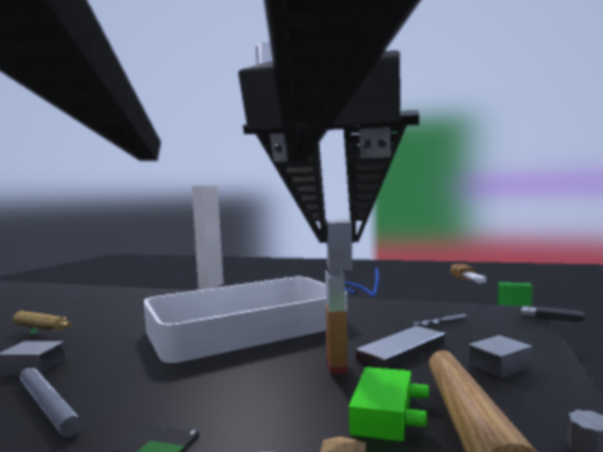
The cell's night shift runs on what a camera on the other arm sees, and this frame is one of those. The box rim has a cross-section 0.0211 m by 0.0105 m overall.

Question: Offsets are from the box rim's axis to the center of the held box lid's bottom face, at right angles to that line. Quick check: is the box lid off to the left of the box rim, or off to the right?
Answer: It's off to the right.
